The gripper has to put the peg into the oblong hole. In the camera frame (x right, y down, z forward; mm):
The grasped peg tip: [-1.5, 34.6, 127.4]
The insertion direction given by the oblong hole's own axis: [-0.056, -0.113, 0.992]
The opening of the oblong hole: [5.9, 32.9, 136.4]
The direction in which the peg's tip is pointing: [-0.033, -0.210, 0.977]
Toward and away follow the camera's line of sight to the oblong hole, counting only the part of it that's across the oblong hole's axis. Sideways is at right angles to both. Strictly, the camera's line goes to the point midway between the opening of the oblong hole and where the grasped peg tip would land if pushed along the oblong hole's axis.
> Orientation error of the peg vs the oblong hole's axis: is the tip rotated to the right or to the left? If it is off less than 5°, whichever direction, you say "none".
none
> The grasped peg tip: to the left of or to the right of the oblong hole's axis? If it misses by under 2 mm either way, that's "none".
Left
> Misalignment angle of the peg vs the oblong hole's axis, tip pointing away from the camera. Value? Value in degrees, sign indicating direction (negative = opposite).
-5.3
